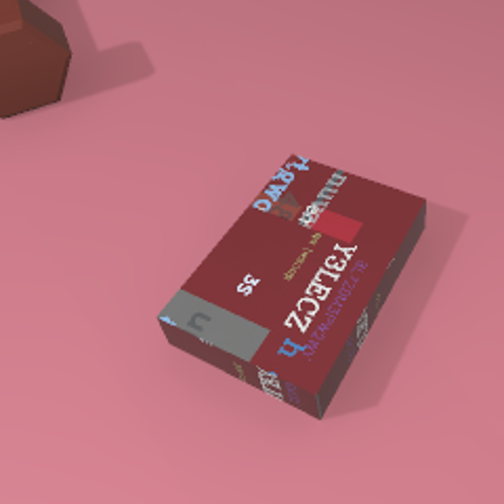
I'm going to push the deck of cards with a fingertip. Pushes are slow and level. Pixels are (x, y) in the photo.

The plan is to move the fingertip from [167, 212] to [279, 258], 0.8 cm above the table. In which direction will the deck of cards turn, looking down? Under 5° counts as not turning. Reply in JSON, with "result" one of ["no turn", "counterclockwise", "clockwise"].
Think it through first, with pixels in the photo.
In the photo, it goes mostly right.
The center of mass is at [304, 267].
The push's line passes through the center of mass.
Pushing right, through the center of mass, slides it with almost no turn.
Answer: {"result": "no turn"}
